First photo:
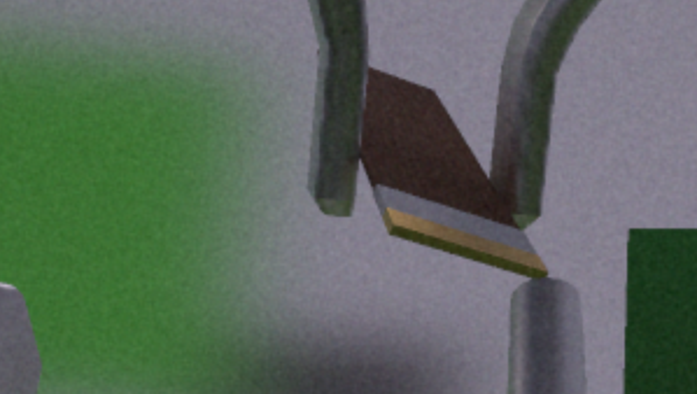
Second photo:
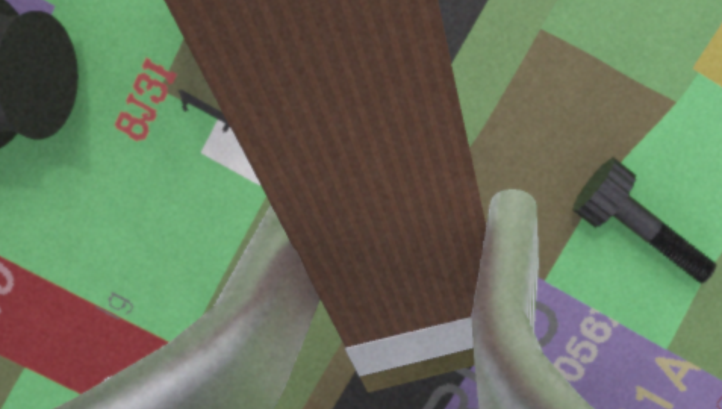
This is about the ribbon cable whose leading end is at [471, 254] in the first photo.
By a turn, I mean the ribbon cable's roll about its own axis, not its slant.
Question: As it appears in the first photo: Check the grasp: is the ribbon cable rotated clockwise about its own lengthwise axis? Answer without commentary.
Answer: Yes
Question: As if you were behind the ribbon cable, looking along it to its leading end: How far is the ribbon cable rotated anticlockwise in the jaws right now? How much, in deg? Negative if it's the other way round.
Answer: 15
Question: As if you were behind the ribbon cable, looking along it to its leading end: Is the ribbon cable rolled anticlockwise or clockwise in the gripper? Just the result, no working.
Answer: Anticlockwise
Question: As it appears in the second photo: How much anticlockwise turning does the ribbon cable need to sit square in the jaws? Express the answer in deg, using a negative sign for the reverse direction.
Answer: -15
